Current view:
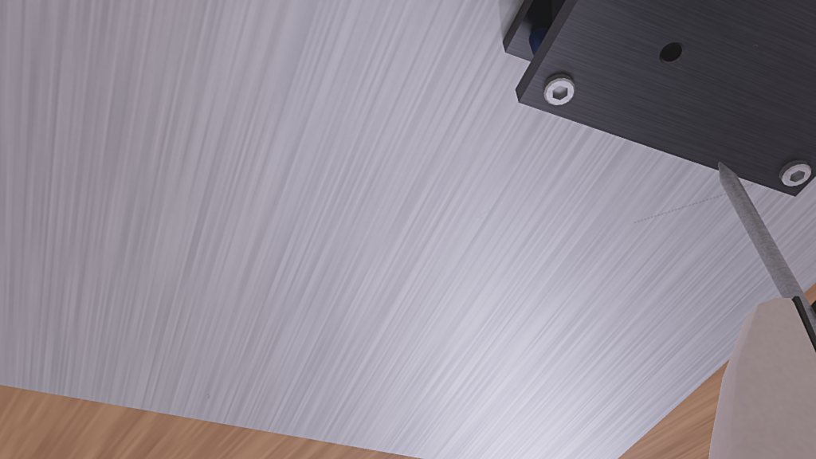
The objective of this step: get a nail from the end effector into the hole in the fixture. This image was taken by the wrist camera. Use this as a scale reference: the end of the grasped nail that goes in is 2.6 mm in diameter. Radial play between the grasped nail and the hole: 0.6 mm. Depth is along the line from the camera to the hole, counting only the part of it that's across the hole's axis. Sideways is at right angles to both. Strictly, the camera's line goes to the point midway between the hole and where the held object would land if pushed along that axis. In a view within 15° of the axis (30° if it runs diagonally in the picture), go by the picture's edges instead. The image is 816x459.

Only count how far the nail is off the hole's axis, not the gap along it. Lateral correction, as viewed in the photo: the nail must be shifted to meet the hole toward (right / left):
Right

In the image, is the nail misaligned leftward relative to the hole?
Yes

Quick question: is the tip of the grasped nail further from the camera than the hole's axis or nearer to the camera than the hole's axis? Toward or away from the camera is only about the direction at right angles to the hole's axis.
further

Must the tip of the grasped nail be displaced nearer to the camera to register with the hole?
yes

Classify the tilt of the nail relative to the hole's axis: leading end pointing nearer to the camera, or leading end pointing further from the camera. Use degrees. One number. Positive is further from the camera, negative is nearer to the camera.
-2

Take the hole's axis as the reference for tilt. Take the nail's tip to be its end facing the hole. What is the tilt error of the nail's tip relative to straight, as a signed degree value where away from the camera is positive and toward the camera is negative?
-2°
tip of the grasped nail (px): (719, 162)
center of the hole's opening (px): (672, 53)
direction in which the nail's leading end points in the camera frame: [-0.05, -0.70, 0.71]
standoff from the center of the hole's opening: 0.0280 m
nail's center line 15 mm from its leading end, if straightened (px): (757, 227)
